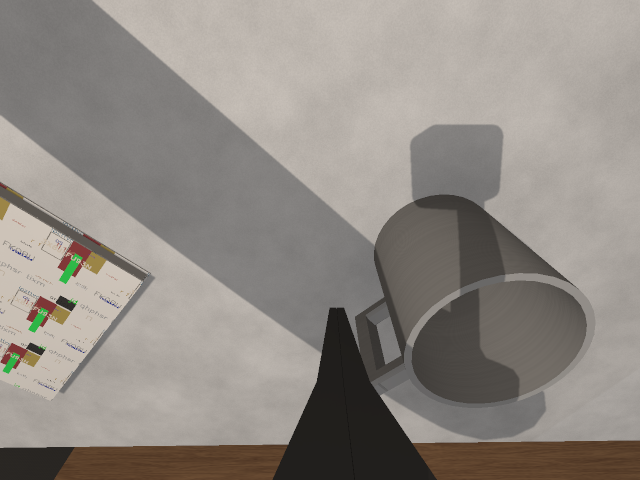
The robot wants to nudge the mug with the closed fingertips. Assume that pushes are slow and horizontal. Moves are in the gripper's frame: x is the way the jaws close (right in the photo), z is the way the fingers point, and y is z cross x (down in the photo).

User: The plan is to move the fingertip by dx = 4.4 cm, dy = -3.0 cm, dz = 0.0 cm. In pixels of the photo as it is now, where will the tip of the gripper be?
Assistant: [423, 267]

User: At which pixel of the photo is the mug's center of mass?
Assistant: [445, 287]

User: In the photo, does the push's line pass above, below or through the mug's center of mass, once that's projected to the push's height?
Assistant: Above it

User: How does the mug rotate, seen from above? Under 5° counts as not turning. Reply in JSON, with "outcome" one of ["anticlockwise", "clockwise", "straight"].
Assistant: {"outcome": "clockwise"}

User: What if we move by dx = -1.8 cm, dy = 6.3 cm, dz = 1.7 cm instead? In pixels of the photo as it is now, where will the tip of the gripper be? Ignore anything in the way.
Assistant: [306, 367]

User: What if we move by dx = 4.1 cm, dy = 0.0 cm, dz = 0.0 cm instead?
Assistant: [411, 314]

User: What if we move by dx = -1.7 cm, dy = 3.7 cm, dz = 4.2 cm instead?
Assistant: [308, 314]

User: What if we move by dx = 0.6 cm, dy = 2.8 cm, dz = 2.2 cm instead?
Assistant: [342, 323]

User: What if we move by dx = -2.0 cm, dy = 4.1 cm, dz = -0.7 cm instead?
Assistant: [301, 376]

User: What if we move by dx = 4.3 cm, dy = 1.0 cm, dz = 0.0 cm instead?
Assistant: [411, 328]

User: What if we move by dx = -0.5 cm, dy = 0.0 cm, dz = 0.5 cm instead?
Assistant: [327, 307]
